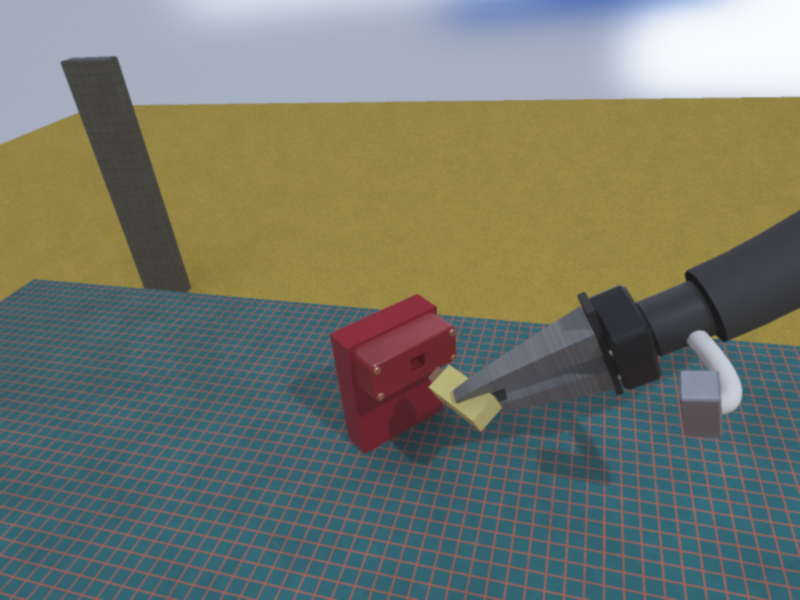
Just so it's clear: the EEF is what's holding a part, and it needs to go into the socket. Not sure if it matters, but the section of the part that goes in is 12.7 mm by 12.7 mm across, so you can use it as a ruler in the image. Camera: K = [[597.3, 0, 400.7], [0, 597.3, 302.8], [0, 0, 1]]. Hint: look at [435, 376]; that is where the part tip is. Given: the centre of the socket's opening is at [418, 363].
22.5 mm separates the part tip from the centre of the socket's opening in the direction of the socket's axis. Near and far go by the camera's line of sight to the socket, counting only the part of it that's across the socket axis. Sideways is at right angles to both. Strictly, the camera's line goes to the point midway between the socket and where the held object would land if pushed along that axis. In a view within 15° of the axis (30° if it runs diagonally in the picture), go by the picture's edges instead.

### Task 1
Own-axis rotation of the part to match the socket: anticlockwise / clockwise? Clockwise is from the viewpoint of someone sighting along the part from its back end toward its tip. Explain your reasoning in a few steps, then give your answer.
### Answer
Across its tip, its midline runs from [431, 381] to [440, 370]
Matched to the socket, that would run from [430, 379] to [441, 372]
So it's rolled about 26° anticlockwise
Answer: Clockwise
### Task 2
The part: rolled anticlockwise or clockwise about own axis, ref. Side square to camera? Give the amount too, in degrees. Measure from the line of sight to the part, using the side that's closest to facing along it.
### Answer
Clockwise, 10°
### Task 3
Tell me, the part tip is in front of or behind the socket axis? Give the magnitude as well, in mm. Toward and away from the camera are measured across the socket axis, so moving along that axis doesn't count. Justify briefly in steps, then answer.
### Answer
Tip at [435, 376], socket at [418, 363]
Gap along the axis ≈ 22.5 mm
Pushed straight in, it lands at [419, 363]
Its miss has a component of 1.3 px away from the viewer
Scale that way ≈ 0.76 px/mm
Offset = 1.3 / 0.76 = 1.7 mm
Answer: Behind, 1.7 mm
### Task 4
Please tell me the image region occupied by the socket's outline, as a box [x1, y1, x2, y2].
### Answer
[410, 353, 425, 373]
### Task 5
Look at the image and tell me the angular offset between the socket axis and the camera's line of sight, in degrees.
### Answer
49°
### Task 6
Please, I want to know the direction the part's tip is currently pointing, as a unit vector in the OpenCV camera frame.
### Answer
[-0.59, -0.38, 0.72]
